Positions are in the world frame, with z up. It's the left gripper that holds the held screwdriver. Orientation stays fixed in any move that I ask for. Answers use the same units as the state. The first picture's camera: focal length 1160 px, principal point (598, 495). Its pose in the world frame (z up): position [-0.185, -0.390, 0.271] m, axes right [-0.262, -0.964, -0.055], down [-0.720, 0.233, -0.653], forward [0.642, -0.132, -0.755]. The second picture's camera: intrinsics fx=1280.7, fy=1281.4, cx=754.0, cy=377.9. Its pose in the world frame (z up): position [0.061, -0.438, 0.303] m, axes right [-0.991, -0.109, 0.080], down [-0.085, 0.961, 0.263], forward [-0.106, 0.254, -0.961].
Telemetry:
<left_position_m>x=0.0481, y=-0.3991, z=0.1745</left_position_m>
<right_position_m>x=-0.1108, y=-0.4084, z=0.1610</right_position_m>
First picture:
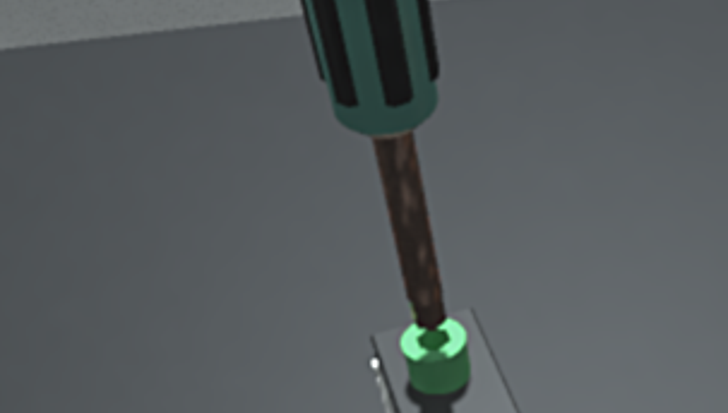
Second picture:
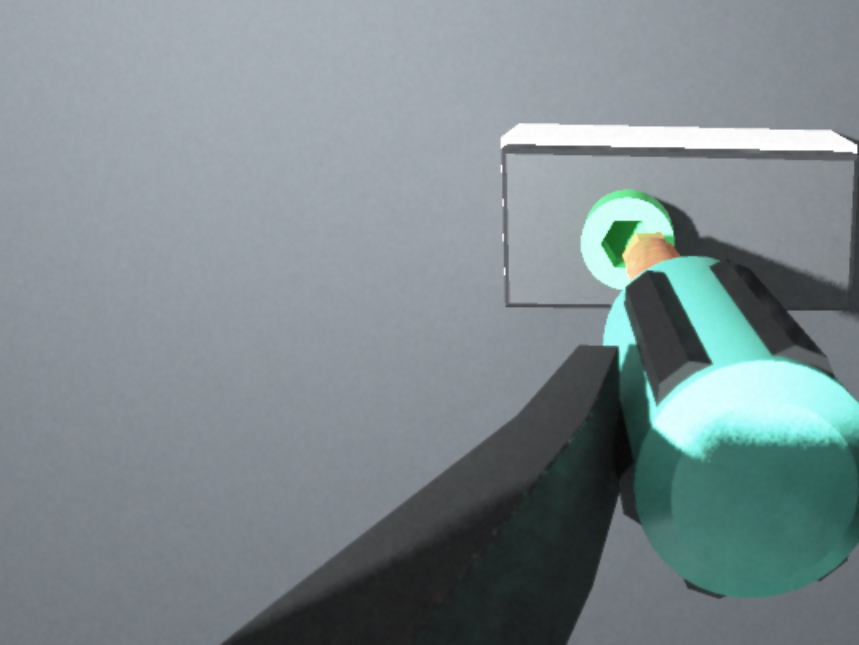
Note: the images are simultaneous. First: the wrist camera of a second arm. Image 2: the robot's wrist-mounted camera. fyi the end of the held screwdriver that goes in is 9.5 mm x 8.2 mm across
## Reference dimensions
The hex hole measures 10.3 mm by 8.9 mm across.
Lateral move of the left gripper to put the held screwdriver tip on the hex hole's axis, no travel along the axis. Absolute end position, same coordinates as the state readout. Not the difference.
x=0.0519, y=-0.3990, z=0.1745
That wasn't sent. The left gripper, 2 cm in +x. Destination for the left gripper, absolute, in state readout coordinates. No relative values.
x=0.0681, y=-0.3991, z=0.1745
